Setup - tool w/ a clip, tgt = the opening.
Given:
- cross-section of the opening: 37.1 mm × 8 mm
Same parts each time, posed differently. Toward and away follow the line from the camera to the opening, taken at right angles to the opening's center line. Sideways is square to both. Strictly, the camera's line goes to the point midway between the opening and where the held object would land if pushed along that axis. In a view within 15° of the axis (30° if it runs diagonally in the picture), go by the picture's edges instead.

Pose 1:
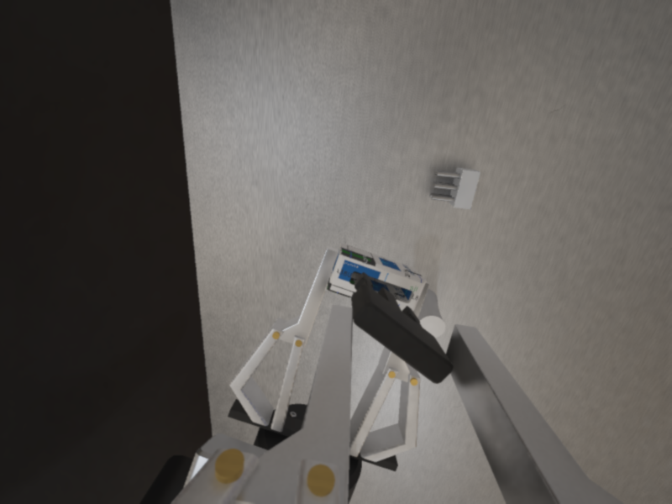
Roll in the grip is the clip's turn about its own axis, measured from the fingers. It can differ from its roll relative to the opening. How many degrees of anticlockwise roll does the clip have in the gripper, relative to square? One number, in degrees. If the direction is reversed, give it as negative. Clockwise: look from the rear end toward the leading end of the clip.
-30
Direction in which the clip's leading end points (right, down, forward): [0.03, -0.19, 0.98]

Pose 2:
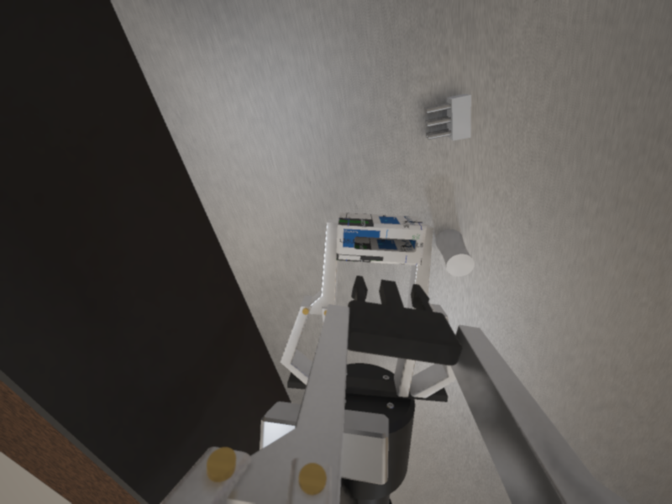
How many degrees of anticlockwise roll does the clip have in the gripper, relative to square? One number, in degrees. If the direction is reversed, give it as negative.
0
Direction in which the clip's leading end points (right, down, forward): [0.06, -0.32, 0.95]

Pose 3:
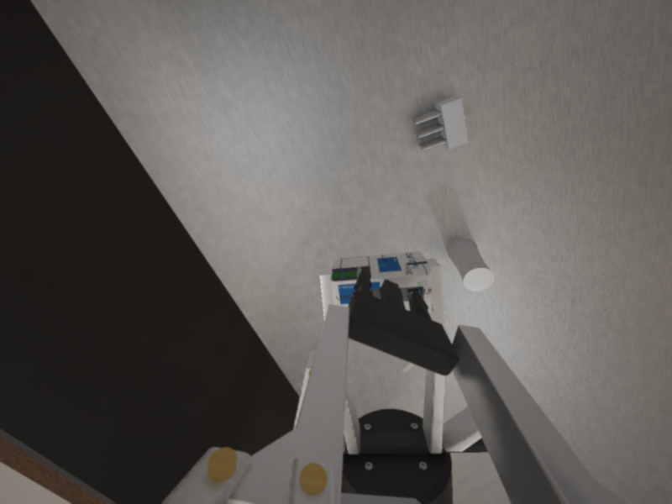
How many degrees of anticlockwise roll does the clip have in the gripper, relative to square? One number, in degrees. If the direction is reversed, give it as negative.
-15
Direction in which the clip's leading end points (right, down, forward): [0.08, -0.31, 0.95]
